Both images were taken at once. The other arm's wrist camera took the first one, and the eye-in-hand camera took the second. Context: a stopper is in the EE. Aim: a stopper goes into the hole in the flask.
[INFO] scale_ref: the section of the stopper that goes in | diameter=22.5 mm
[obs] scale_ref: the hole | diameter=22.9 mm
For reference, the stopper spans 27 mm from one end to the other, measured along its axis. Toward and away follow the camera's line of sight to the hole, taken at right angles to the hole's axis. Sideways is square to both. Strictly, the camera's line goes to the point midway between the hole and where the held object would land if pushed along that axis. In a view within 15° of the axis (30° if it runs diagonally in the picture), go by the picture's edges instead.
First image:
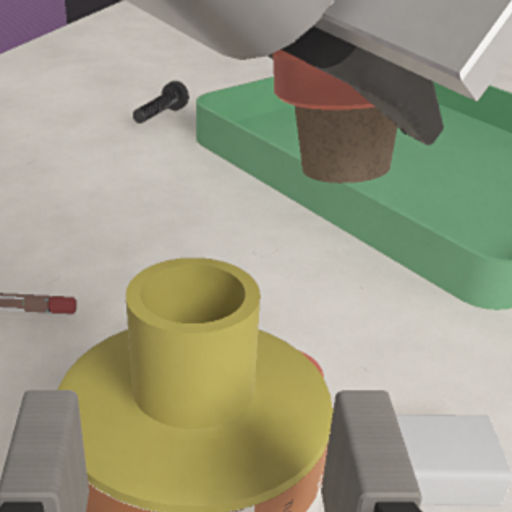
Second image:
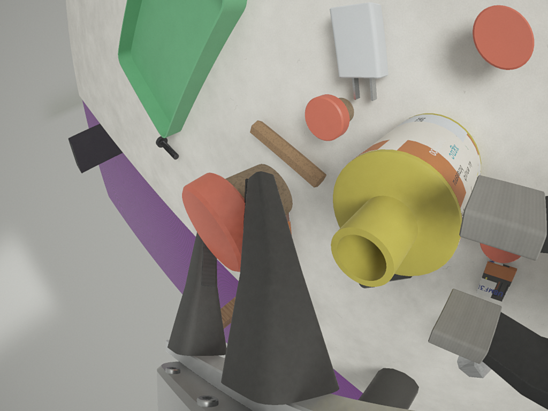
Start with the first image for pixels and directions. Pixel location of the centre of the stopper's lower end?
(345, 168)
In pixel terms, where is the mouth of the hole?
(192, 292)
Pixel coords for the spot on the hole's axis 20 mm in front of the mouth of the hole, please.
(192, 208)
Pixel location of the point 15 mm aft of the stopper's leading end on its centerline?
(347, 99)
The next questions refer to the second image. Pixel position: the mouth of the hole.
(360, 258)
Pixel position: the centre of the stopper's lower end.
(272, 189)
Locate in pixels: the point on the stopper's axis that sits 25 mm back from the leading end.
(212, 228)
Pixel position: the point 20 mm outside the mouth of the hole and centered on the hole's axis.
(333, 291)
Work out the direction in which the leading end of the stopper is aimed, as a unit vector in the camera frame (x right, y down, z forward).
[0.73, -0.51, 0.45]
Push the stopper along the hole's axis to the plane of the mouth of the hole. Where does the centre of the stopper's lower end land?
(303, 169)
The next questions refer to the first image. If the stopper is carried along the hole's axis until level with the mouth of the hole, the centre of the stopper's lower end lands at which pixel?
(336, 236)
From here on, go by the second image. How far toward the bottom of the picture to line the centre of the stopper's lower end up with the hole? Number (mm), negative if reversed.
40.9
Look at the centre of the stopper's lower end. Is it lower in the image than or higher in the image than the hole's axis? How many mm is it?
Higher, 40.9 mm
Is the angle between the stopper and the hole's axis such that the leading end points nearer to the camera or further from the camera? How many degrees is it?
Nearer, 8 deg
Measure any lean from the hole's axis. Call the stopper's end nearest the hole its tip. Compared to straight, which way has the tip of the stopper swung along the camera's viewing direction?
Toward the camera
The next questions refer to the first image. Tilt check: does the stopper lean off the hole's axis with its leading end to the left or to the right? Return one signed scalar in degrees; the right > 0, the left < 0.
5
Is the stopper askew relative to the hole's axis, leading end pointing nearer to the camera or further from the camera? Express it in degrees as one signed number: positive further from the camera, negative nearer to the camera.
-6
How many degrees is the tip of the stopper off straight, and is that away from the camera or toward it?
6°, toward the camera
